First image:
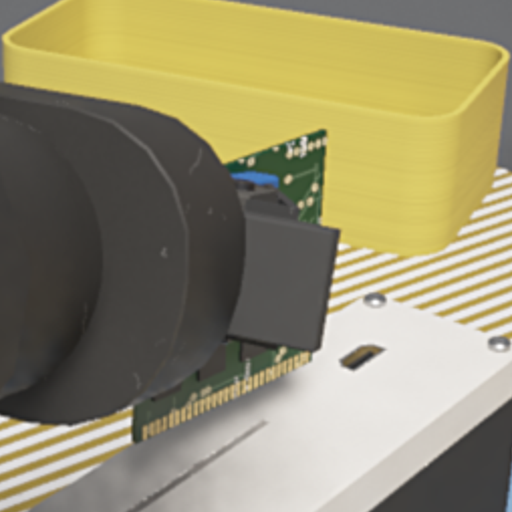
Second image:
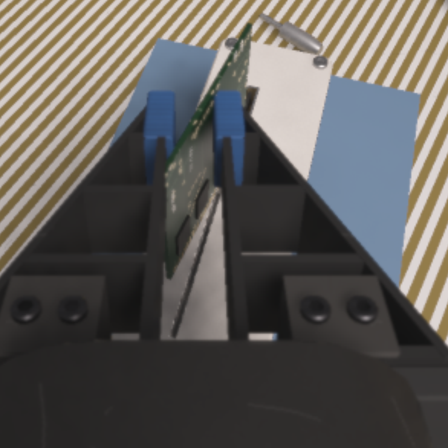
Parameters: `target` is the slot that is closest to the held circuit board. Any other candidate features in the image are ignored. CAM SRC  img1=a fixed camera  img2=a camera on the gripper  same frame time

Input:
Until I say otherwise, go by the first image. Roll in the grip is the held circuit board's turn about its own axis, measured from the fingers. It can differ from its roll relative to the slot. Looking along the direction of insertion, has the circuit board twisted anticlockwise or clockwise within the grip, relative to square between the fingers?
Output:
clockwise

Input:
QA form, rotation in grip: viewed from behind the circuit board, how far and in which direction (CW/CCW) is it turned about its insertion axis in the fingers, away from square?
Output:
25.1° CW

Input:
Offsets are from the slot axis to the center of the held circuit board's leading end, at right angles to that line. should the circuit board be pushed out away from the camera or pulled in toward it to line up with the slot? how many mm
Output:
pulled in toward the camera, 11.0 mm

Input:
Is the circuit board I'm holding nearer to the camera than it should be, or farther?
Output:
It's farther than it should be.

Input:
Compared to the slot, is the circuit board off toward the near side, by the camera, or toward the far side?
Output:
Toward the far side, 11.0 mm.

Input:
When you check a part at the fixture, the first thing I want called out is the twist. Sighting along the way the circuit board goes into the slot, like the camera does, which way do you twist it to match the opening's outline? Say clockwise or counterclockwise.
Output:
counterclockwise

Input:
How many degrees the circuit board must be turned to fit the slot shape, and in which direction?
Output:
8.7° counterclockwise

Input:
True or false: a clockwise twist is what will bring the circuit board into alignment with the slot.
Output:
False

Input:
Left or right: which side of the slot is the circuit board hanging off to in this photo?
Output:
right
